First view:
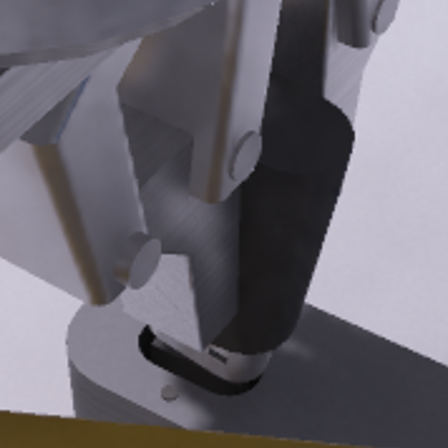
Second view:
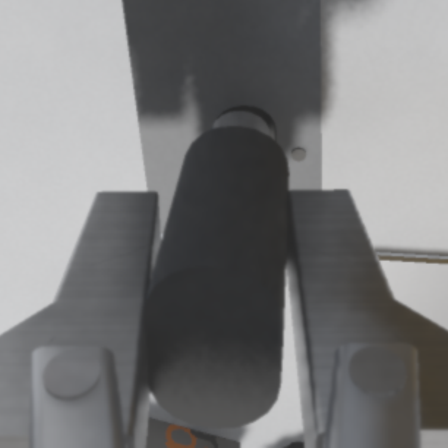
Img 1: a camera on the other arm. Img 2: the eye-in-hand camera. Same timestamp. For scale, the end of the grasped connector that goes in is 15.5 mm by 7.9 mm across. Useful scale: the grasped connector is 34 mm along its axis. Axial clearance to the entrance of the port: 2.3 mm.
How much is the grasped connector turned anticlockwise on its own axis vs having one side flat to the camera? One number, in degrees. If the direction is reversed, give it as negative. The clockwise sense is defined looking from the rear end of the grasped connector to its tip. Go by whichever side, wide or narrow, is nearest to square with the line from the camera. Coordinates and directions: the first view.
-23.5
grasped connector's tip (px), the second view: x=240, y=163
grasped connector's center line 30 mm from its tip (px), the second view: x=217, y=318
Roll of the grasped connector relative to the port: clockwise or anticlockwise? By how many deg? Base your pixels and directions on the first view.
clockwise, 3.3 degrees
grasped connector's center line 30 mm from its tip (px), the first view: x=255, y=147
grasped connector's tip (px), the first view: x=207, y=339
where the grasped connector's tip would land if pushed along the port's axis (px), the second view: x=240, y=153
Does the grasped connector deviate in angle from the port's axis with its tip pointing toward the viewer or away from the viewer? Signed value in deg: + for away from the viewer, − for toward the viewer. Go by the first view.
-1.1
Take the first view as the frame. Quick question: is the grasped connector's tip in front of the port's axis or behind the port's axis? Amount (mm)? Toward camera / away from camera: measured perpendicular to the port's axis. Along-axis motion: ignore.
0 mm
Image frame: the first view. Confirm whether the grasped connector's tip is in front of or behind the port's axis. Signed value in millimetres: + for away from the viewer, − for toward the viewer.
0
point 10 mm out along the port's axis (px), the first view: x=200, y=298
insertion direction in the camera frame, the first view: [0.02, 0.60, 0.80]
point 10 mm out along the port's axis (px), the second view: x=248, y=204
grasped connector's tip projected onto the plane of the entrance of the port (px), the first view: x=207, y=351
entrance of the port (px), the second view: x=245, y=156
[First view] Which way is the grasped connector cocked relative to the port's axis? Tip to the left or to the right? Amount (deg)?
left, 8.4 degrees
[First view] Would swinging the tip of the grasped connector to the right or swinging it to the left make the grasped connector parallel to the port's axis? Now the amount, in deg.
right, 8.4 degrees
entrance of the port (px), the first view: x=200, y=354
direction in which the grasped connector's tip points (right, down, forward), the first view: [-0.13, 0.61, 0.78]
